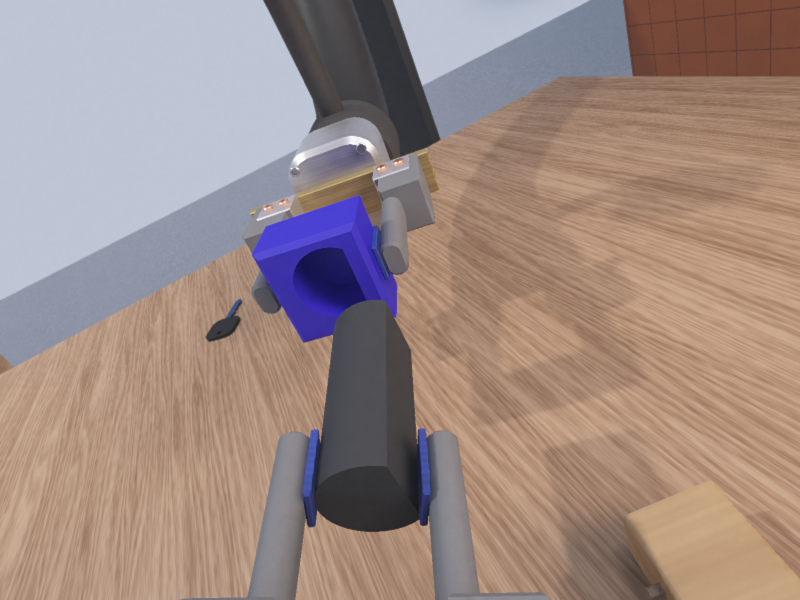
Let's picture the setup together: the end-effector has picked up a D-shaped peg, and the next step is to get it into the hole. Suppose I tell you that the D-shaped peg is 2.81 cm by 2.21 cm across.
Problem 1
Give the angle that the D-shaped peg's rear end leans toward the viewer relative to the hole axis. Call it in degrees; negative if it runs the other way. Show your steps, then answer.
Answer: If it were straight, the D-shaped peg would be seen about 38° from end-on
It's seen about 41° from end-on
Its rear end leans 41 - 38 = 3° away from the viewer, so its tip points toward the viewer
Final answer: -3
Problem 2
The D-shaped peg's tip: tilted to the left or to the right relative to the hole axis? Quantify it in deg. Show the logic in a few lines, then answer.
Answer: Tip at [376, 333]
50 mm back along its center line: [374, 463]
If it were straight, that would be at [367, 457]
The difference has a component of 8.2 px to the right
At about 3.96 px/mm, that's 8.2 / 3.96 = 2.1 mm
Its rear end leans asin(2.1 / 50) = 2° that way, so its tip points to the left
Final answer: Left, 2°
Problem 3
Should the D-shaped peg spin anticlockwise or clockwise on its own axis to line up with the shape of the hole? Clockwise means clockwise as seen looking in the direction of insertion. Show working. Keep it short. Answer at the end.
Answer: Across its tip, its midline runs from [346, 343] to [407, 323]
Matched to the hole, that would run from [345, 342] to [407, 324]
So it's rolled about 2° anticlockwise
Final answer: Clockwise
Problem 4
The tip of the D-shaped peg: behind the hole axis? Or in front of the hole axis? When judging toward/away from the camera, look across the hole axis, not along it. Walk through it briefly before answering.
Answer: Tip at [376, 333], hole at [333, 283]
Gap along the axis ≈ 18.3 mm
Pushed straight in, it lands at [378, 302]
Its miss has a component of 12.4 px away from the viewer
Scale that way ≈ 2.31 px/mm
Offset = 12.4 / 2.31 = 5.4 mm
Final answer: Behind
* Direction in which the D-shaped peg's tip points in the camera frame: [-0.02, -0.60, 0.80]
